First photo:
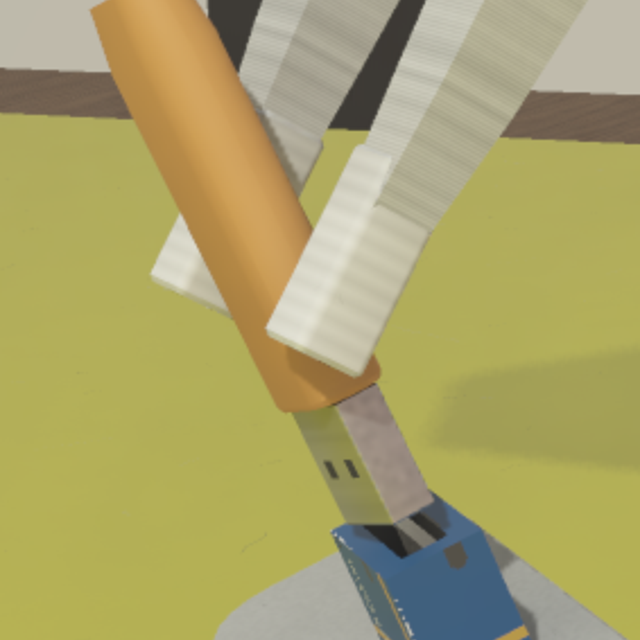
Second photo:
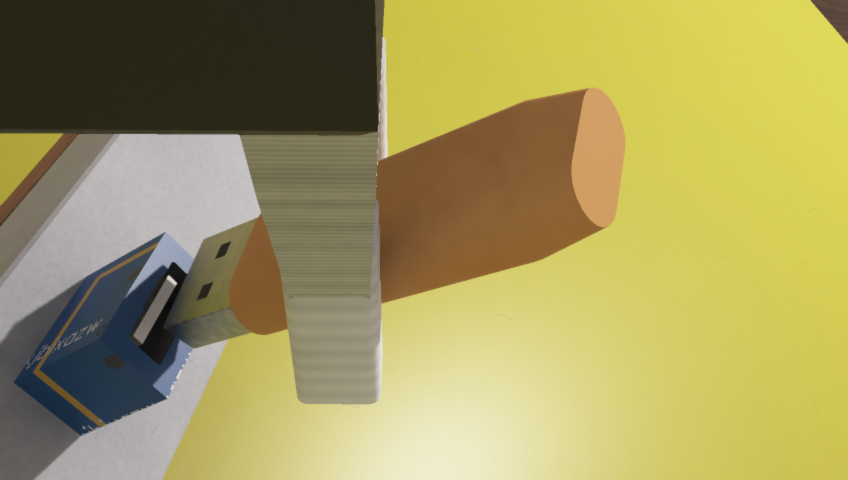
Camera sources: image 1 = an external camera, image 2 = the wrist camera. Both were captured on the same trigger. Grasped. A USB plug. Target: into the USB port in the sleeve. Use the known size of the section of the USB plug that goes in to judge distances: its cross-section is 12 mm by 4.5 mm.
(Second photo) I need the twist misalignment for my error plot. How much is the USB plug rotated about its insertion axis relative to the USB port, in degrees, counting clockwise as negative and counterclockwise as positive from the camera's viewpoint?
9°
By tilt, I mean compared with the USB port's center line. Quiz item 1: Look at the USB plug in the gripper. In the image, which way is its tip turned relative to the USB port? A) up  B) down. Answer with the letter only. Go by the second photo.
A
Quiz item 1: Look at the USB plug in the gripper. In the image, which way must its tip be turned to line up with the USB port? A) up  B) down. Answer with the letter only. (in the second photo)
B
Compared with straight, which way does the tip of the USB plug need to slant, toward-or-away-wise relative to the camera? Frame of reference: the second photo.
Toward the camera
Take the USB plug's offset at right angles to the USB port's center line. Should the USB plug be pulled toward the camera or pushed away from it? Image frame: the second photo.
pulled
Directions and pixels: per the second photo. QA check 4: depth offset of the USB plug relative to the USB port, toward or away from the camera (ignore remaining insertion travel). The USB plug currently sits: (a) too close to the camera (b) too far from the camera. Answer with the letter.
b
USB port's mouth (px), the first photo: [404, 530]
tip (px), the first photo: [390, 514]
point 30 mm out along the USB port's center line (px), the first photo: [270, 235]
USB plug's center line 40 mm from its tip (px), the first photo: [189, 105]
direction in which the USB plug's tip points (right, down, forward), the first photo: [0.41, 0.89, 0.20]
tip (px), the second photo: [198, 292]
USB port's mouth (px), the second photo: [166, 311]
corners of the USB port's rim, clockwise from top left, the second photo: [172, 260], [201, 288], [160, 366], [127, 337]
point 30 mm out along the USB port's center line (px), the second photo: [379, 204]
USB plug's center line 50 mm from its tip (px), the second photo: [588, 159]
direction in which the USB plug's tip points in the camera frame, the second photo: [-0.74, 0.24, 0.63]
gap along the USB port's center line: 2.8 mm
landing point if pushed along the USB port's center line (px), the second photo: [181, 301]
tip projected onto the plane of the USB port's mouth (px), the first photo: [403, 541]
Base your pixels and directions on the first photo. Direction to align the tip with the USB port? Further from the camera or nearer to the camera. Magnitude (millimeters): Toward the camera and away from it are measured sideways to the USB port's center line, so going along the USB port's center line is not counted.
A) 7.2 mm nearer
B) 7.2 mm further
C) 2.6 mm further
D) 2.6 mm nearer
C
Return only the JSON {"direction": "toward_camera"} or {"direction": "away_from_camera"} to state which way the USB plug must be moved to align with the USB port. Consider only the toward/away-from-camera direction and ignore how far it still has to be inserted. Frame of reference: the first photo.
{"direction": "away_from_camera"}
